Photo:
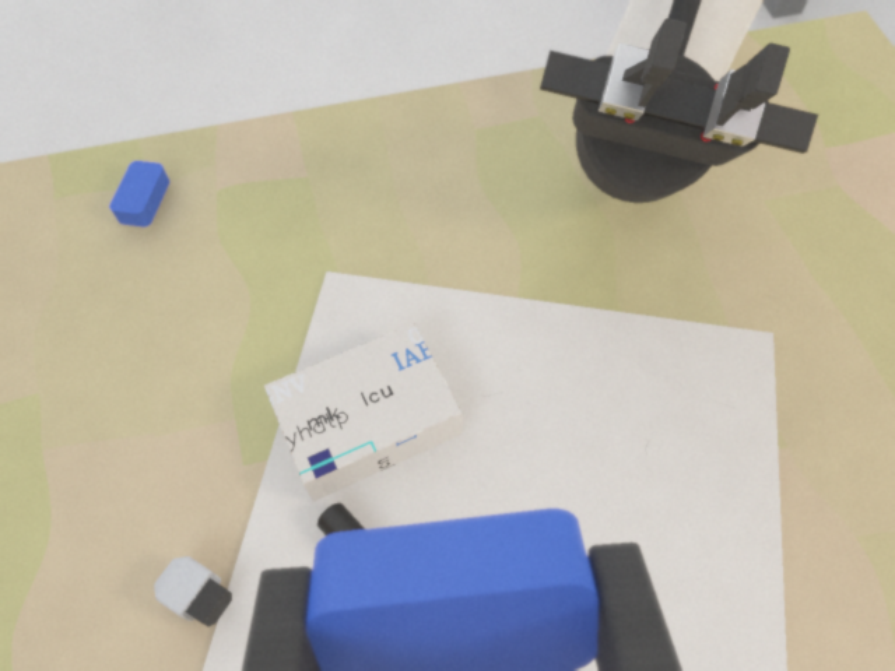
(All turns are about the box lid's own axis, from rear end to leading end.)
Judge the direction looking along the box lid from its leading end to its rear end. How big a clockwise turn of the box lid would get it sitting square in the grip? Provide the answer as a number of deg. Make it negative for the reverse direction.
-3.6
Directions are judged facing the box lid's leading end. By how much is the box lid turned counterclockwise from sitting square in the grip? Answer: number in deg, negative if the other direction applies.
-3.6
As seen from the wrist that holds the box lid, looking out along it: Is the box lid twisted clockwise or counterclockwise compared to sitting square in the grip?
counterclockwise
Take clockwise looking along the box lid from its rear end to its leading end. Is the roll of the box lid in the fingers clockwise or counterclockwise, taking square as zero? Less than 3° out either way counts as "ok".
counterclockwise
